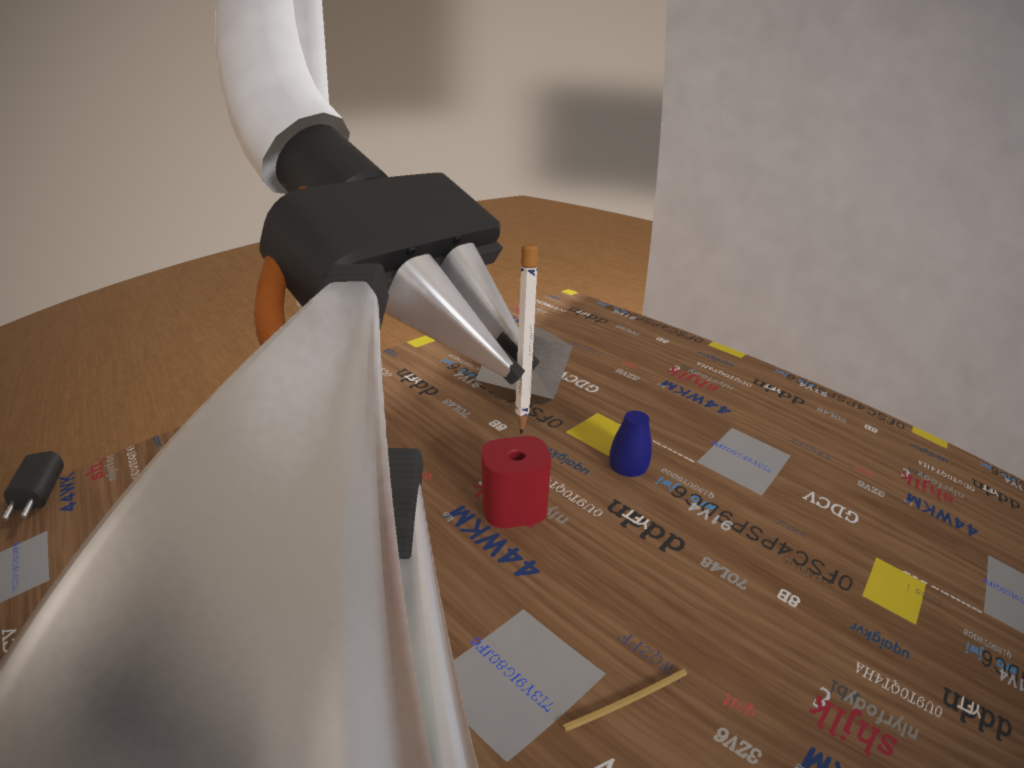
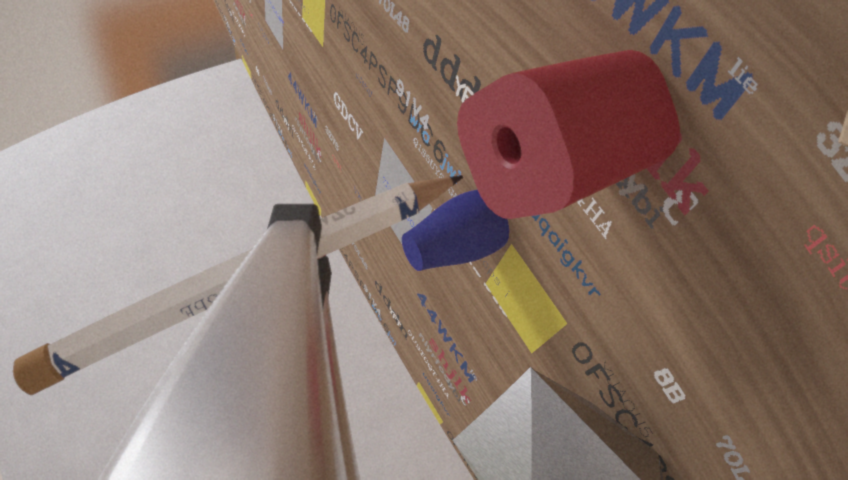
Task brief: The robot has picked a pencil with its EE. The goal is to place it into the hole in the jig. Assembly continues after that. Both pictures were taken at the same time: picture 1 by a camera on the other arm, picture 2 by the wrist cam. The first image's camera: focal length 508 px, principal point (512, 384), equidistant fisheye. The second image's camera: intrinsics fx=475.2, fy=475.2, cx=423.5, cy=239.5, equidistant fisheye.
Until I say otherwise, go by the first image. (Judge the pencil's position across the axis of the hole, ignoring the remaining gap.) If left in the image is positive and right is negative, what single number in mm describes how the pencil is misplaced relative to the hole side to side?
-1.8 mm
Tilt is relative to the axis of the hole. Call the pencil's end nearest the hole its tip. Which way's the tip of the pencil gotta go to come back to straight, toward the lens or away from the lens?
Away
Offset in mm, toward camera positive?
-3.3 mm
